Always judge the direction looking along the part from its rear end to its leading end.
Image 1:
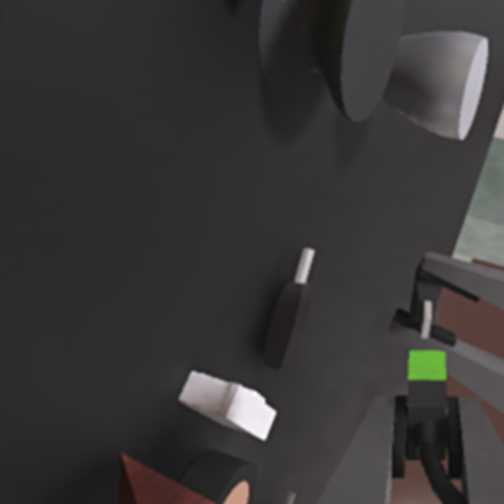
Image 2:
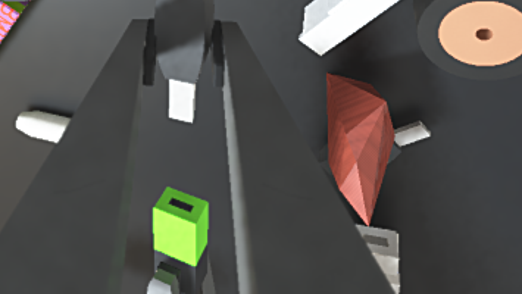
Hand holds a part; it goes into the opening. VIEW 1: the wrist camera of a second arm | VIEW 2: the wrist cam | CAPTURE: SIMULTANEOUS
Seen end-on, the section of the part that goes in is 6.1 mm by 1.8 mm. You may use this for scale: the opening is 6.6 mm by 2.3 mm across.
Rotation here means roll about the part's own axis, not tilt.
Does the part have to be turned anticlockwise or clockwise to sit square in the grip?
Anticlockwise
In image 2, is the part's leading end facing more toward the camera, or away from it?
Away
